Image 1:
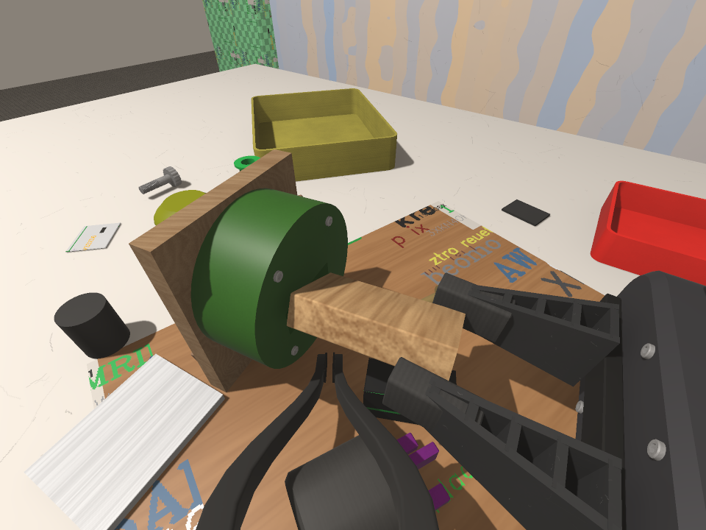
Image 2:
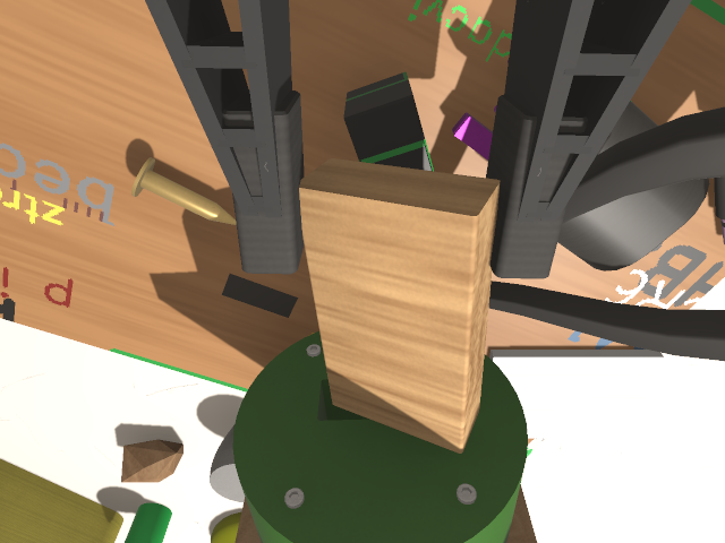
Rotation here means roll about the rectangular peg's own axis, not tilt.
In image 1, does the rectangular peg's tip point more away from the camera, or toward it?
away

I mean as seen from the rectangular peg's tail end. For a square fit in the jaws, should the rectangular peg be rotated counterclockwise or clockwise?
counterclockwise

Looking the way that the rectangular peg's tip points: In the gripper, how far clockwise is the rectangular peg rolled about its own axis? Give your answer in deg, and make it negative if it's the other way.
27

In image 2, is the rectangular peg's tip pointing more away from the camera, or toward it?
away
